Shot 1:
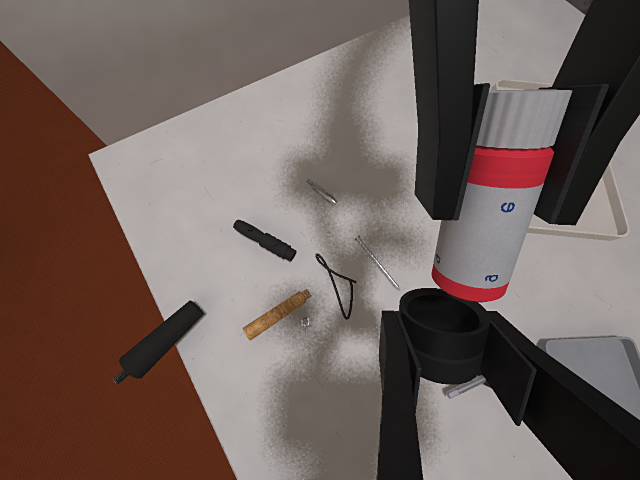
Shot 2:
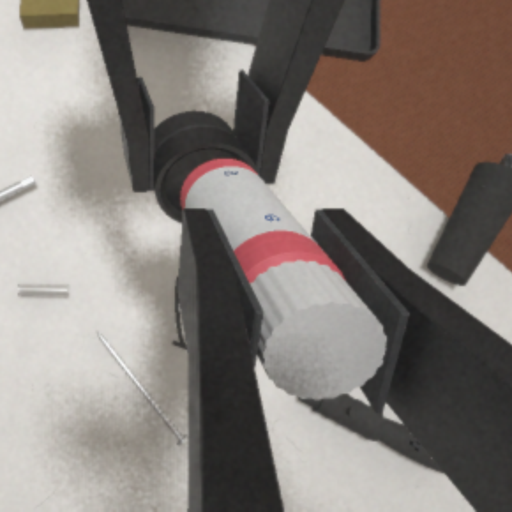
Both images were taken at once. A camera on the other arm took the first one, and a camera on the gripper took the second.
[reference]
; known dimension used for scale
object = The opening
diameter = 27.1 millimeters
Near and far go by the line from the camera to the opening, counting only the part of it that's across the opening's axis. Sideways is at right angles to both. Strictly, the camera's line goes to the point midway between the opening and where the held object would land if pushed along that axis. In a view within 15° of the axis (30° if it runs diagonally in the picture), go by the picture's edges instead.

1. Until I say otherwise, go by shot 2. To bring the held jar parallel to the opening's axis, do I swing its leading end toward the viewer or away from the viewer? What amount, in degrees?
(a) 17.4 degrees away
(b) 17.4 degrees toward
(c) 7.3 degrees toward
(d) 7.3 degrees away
c
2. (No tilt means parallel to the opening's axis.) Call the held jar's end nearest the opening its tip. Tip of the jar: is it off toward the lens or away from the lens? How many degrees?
Away from the lens, 7.3°
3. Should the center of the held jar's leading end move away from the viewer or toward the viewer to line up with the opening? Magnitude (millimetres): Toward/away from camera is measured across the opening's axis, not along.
10.8 mm away
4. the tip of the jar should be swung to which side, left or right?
right
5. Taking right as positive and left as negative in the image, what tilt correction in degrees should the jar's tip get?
3.9°
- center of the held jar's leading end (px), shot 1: (466, 284)
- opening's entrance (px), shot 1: (442, 308)
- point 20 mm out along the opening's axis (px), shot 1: (449, 263)
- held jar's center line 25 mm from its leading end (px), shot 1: (483, 218)
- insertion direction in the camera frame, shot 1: [0.01, 0.94, 0.34]
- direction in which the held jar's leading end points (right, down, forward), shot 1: [0.03, 0.88, 0.47]
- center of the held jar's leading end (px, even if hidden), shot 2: (218, 191)
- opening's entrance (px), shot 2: (206, 186)
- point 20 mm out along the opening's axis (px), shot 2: (225, 227)
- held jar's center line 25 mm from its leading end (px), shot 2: (251, 241)
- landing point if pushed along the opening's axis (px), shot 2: (202, 159)
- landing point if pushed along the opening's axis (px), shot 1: (458, 325)
